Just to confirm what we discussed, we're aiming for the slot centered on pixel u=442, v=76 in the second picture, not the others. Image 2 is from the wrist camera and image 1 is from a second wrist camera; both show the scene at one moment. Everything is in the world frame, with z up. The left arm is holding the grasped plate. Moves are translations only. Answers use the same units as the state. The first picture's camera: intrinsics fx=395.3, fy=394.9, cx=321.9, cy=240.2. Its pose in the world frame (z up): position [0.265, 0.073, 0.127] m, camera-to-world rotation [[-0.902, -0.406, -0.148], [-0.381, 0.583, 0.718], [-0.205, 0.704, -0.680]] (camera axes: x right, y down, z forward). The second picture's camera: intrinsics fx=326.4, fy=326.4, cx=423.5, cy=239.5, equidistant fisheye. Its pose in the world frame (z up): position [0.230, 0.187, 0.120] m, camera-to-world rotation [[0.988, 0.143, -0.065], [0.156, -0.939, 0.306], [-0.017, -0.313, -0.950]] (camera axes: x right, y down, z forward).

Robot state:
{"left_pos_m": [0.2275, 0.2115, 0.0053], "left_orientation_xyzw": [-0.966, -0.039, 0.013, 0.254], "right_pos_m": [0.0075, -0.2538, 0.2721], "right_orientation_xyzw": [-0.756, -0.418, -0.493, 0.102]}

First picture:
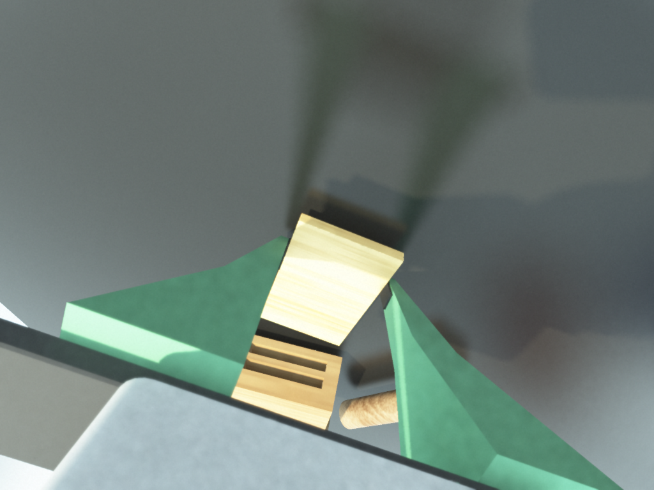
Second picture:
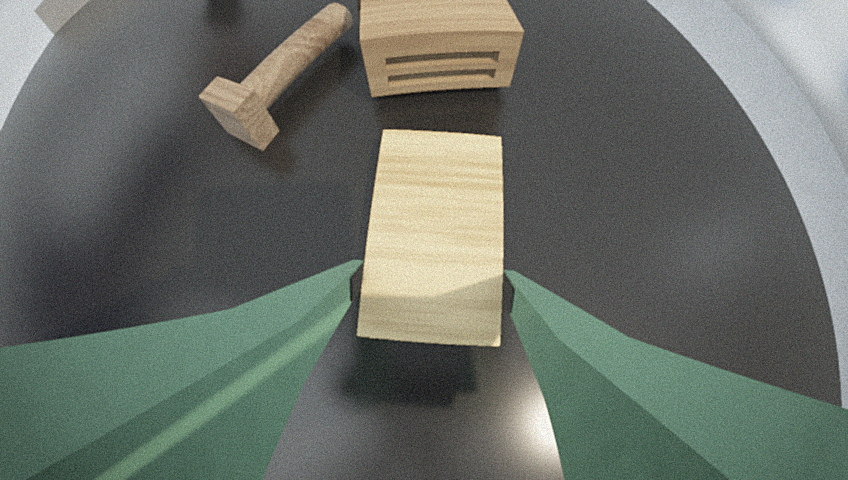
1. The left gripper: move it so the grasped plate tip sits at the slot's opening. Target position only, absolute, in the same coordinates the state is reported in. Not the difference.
[0.2236, 0.2430, 0.0091]
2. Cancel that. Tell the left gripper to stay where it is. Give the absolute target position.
[0.2275, 0.2115, 0.0053]
